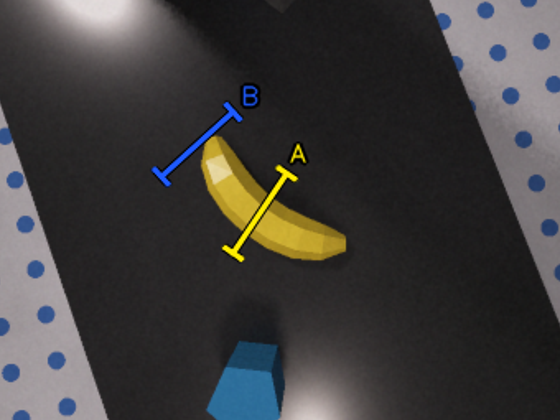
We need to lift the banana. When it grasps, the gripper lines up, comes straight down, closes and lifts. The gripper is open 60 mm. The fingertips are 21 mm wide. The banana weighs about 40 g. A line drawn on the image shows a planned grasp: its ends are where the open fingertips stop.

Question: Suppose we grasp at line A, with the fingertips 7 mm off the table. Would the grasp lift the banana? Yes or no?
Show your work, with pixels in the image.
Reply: Open fingertips: (233, 253) and (286, 173)
Way in: clear.
The fingers overlap it by 17 mm from their tips.
Width at the pads: 28 mm
Once gripped, the pads press on it about 5° from head-on.
Weight: about 40 g
Center of mass: (262, 209), 4 mm horizontally from the middle of where it's gripped
The pads can hold that.
Answer: Yes
